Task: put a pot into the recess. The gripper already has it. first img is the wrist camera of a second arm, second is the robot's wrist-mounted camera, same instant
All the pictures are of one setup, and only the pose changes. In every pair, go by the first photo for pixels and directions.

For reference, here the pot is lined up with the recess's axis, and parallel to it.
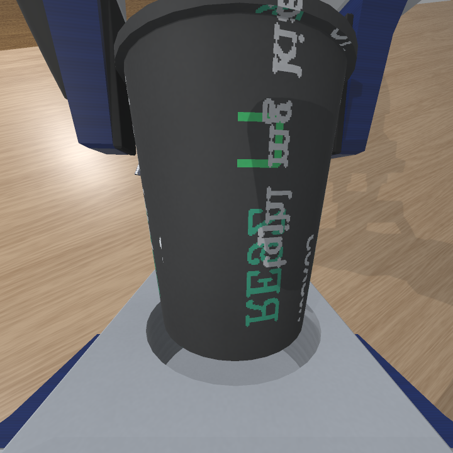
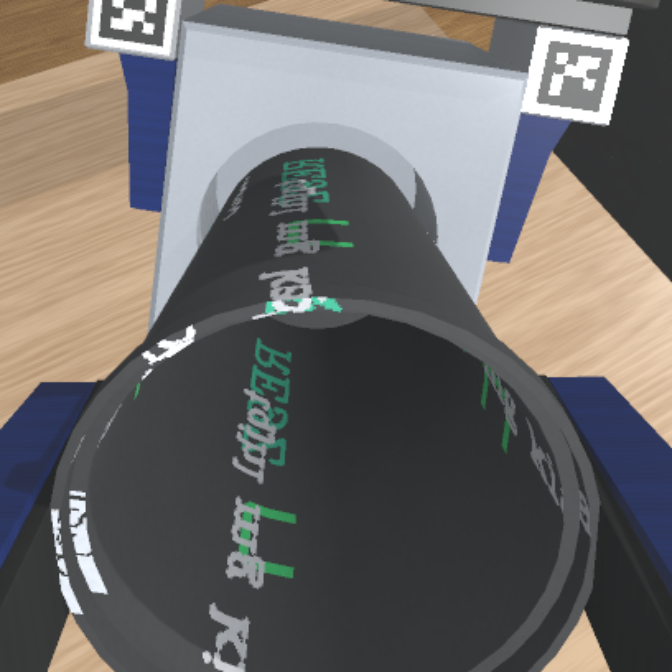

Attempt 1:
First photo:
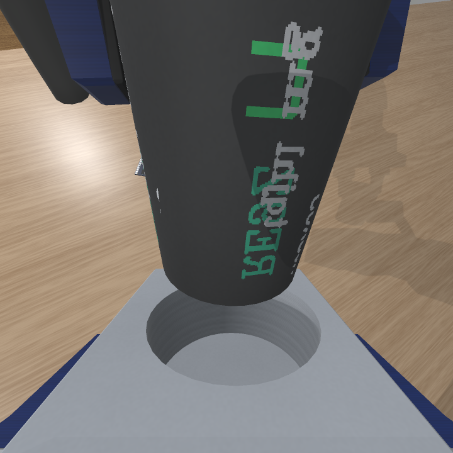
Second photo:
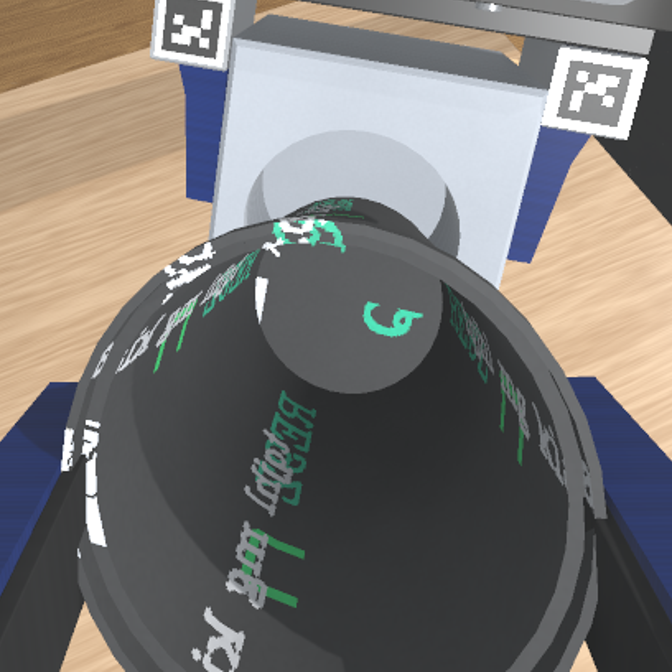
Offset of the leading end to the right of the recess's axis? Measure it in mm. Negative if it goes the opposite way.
-1

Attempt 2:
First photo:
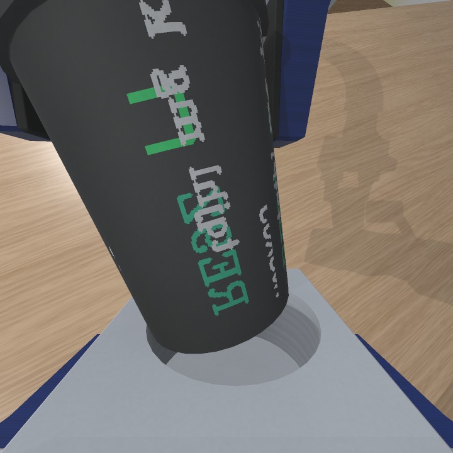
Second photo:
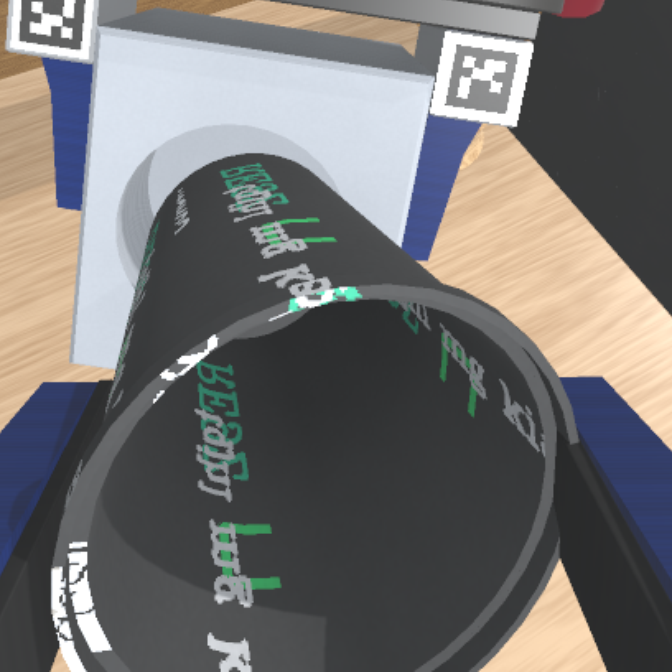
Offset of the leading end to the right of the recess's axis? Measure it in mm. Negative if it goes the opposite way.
-4
